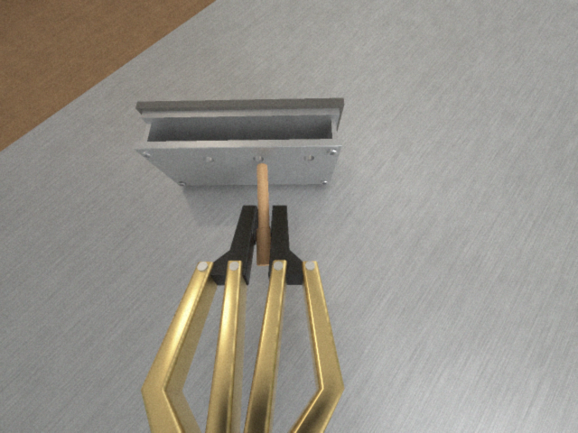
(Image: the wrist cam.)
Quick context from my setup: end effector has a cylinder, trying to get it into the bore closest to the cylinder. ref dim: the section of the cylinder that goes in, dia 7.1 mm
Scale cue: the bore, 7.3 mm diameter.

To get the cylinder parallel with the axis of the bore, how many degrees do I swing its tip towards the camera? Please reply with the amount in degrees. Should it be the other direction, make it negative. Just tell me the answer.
2

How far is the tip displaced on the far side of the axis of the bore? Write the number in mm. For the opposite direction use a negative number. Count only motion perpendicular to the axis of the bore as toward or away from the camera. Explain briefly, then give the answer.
Tip at (262, 165), bore at (258, 158)
Gap along the axis ≈ 4.6 mm
Pushed straight in, it lands at (262, 159)
Its miss has a component of 0.6 px farther from the camera
Scale that way ≈ 0.78 px/mm
Offset = 0.6 / 0.78 = 0.8 mm
So: 0.8

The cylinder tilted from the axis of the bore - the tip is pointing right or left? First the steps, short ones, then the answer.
Tip at (262, 165)
50 mm back along its center line: (264, 238)
If it were straight, that would be at (258, 238)
The difference has a component of 5.7 px right
At about 1.67 px/mm, that's 5.7 / 1.67 = 3.4 mm
Its rear end leans asin(3.4 / 50) = 4° that way, so its tip points left
So: Left

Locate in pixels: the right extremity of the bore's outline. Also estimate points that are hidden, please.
(263, 159)

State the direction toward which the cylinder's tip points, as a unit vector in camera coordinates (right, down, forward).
[-0.07, -0.94, 0.32]

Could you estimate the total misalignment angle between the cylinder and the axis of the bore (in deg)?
4
